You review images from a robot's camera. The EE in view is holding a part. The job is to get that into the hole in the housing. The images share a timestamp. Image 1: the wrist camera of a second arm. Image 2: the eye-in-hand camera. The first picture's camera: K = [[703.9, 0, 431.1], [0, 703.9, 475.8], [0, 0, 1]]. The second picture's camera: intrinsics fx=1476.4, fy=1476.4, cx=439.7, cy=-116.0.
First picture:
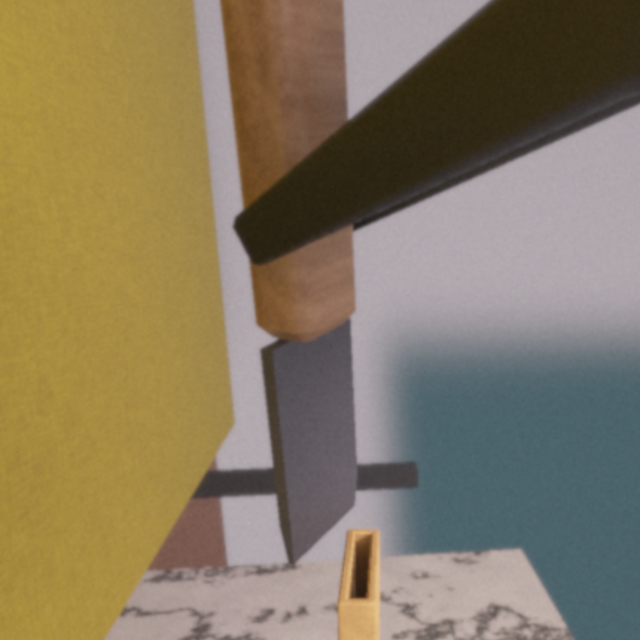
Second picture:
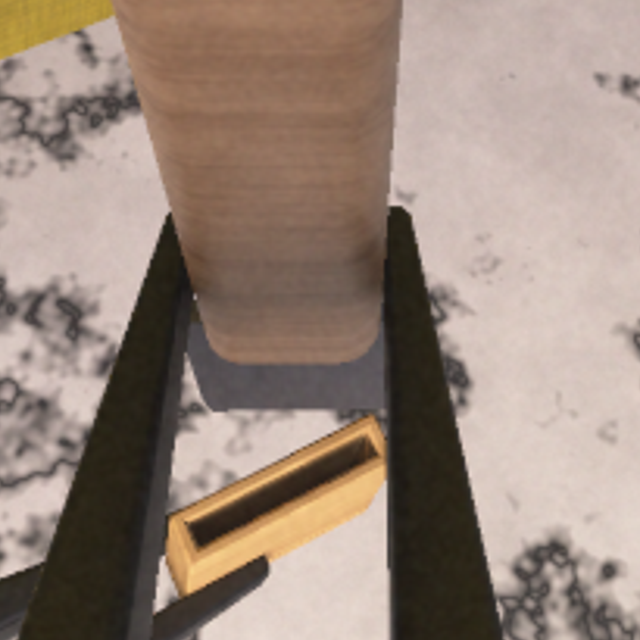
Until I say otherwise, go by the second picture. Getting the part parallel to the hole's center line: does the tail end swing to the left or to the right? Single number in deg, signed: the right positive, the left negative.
6.5

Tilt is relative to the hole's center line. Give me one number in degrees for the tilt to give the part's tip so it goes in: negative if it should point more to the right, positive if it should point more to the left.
+6.5°

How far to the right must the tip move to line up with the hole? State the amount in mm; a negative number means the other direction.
-1.3

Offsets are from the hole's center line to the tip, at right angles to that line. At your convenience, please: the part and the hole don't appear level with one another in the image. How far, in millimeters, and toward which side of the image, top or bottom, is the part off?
Toward the top, 8.7 mm

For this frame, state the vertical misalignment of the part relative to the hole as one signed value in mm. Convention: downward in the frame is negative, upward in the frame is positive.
+8.7 mm

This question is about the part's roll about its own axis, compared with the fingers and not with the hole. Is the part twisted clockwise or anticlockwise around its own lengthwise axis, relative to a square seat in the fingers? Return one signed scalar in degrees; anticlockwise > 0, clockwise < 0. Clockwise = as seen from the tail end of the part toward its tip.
0.0

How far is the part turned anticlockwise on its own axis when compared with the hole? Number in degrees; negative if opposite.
-26.8

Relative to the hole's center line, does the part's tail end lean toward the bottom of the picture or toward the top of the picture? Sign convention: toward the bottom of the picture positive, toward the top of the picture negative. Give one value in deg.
2.1

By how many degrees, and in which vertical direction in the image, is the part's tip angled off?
2.1° up
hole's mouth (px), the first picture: (360, 562)
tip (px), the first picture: (323, 532)
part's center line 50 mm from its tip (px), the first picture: (303, 261)
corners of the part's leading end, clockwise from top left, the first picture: (288, 563), (350, 504), (355, 505), (293, 565)
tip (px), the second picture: (303, 405)
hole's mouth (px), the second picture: (285, 487)
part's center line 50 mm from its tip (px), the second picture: (290, 277)
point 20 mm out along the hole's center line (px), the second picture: (301, 445)
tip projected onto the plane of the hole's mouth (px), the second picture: (300, 412)
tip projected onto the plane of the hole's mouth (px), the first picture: (324, 548)

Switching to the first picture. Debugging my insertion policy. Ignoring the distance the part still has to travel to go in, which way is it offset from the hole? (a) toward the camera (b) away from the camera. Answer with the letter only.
b

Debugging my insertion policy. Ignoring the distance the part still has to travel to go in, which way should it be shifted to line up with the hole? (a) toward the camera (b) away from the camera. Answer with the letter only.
a
